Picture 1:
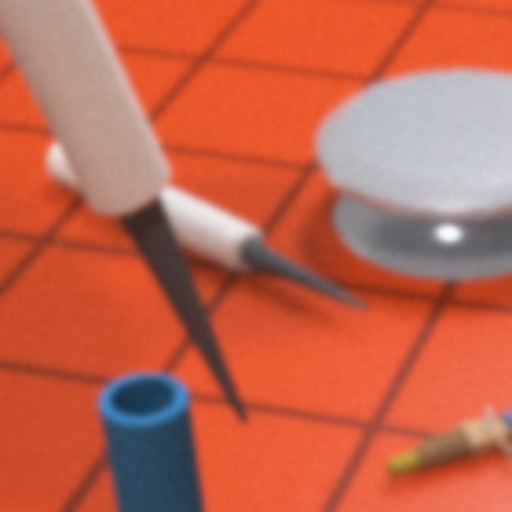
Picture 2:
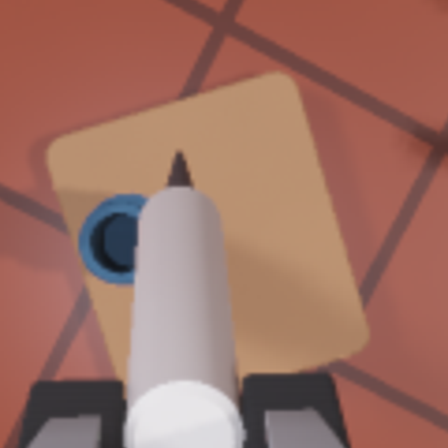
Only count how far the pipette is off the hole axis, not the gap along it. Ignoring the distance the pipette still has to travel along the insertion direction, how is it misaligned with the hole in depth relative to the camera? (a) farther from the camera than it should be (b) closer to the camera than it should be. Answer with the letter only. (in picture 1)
b
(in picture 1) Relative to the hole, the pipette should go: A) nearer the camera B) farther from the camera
B
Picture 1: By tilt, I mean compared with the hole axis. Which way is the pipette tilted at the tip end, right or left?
Right
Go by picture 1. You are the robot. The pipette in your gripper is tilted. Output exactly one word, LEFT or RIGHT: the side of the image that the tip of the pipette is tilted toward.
RIGHT
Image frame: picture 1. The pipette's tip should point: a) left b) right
a
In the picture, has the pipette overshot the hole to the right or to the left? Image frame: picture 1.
It has overshot to the right.
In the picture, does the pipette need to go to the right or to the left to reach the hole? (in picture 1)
It needs to go to the left.
